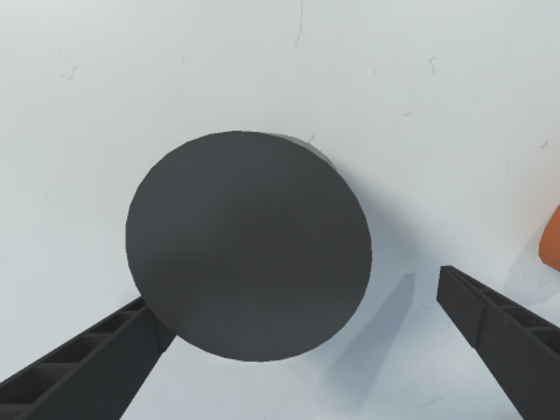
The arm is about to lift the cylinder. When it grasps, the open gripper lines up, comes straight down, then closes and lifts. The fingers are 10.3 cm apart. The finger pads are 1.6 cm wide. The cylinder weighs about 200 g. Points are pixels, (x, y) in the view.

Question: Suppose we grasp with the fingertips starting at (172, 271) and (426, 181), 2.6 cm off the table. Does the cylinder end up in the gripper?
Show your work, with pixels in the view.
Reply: Way in: clear.
The fingers overlap it by 3.2 cm from their tips.
Width at the pads: 6.9 cm
Once gripped, the pads press on it head-on.
Weight: about 200 g
Center of mass: (264, 233), 0.2 cm horizontally from the middle of where it's gripped
The pads can hold that.
Answer: Yes.
